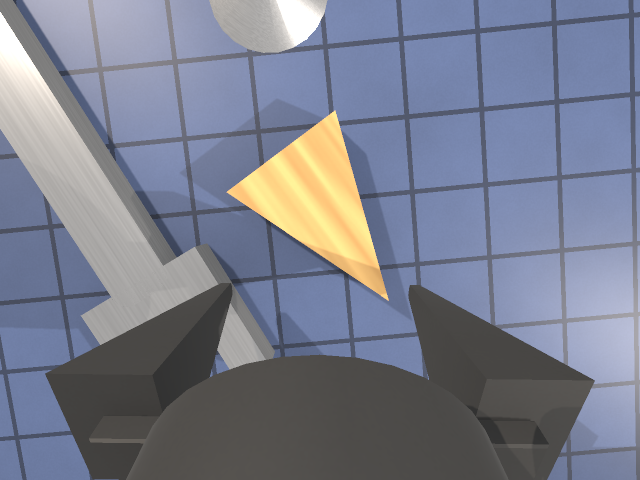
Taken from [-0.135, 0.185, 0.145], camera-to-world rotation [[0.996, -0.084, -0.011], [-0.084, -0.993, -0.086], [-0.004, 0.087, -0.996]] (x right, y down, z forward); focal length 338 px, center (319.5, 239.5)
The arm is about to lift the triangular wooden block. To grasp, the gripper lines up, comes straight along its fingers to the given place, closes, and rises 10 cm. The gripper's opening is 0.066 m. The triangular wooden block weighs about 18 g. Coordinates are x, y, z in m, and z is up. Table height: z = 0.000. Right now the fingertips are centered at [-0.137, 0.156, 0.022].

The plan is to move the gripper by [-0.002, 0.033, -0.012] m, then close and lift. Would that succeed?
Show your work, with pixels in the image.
Open fingertips: [226, 200] and [391, 201]
Their height above the table: 0.010 m
Way in: clear.
The fingers overlap it by 0.009 m from their tips.
Width at the pads: 0.033 m
Once gripped, the pads press on it about 20° from head-on.
Weight: about 18 g
Center of mass: [317, 203]
The pads can hold that.
Answer: Yes
